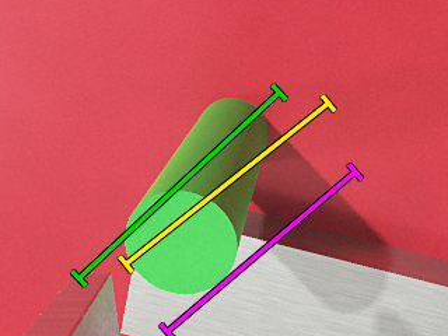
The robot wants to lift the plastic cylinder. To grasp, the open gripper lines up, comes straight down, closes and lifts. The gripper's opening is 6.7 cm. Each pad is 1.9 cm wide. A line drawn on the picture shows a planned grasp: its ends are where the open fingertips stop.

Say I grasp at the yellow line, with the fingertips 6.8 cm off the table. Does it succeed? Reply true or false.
true
